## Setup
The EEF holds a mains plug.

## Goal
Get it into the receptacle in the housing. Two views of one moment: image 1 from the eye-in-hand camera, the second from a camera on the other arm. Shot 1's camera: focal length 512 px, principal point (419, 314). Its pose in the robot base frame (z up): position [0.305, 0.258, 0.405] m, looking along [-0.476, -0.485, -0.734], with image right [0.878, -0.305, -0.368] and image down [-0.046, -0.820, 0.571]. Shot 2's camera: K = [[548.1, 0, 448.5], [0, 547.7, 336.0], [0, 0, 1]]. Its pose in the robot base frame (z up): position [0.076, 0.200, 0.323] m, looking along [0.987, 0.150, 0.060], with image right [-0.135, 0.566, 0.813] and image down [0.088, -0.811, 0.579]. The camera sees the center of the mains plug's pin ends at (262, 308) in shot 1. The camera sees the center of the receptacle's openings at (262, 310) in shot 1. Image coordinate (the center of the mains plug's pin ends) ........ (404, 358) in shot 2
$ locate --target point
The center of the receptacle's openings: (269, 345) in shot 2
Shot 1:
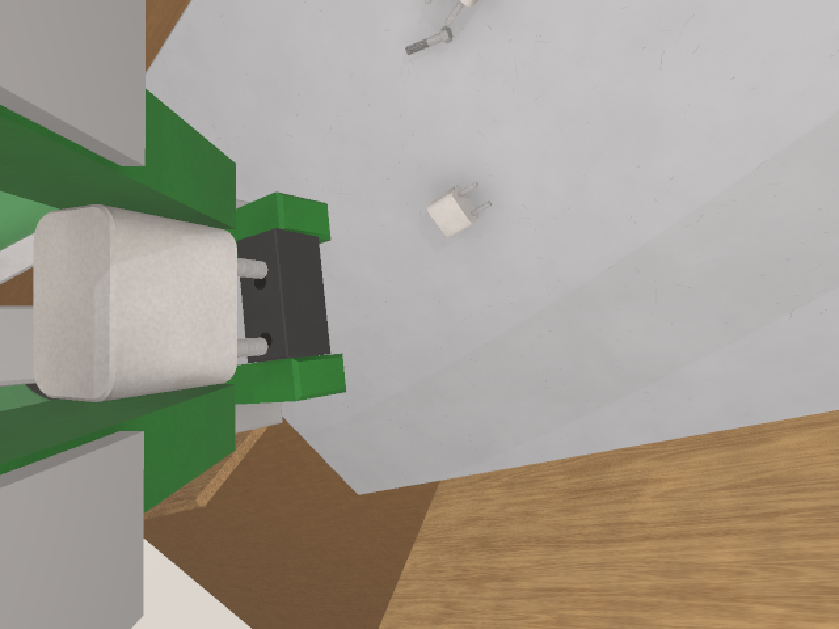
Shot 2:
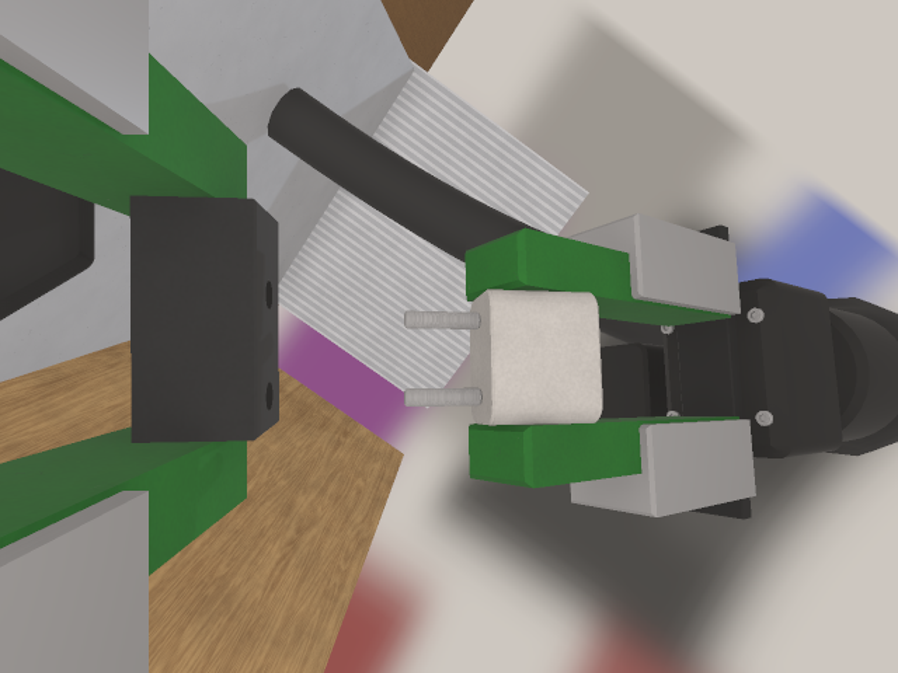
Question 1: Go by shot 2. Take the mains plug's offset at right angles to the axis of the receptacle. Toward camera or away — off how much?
28.0 mm away from the camera.

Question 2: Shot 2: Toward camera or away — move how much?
28.0 mm toward the camera.

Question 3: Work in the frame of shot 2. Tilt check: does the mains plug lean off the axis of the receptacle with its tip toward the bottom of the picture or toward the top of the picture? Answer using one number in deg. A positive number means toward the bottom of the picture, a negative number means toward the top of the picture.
-1

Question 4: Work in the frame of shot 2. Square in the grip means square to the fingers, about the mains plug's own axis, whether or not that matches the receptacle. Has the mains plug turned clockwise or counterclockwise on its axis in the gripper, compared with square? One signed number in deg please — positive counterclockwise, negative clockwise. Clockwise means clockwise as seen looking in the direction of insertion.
0

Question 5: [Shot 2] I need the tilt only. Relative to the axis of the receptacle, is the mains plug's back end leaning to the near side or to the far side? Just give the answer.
Far side

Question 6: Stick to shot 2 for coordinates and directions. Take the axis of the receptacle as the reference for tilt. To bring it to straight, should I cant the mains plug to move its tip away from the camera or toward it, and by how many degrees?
Tip away from the camera, 6°

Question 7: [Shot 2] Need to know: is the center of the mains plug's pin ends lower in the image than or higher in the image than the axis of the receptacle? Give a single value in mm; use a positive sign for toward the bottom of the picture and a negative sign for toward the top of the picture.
2.8

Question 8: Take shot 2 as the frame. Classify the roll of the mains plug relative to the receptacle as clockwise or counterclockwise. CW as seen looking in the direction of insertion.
Clockwise

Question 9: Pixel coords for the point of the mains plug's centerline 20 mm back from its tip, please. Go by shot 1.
(196, 306)

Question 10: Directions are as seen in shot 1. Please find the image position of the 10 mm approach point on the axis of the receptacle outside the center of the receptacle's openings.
(237, 310)

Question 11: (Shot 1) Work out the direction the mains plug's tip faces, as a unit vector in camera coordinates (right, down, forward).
[0.42, 0.01, 0.91]

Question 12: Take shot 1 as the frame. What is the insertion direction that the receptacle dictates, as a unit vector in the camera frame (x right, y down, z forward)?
[0.51, 0.01, 0.86]

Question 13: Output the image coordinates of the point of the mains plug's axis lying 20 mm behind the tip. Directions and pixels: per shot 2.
(484, 358)

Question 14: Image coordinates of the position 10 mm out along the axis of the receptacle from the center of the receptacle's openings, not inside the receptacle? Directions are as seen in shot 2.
(323, 345)

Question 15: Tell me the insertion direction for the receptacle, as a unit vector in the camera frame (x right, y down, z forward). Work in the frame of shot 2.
[-1.00, 0.00, -0.10]

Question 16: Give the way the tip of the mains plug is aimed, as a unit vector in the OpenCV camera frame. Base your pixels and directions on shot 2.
[-0.98, -0.01, -0.19]

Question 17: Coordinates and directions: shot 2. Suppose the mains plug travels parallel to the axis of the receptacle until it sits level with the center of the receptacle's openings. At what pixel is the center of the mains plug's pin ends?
(295, 358)

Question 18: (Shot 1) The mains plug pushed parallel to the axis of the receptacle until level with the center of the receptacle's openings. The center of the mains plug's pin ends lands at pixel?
(330, 309)
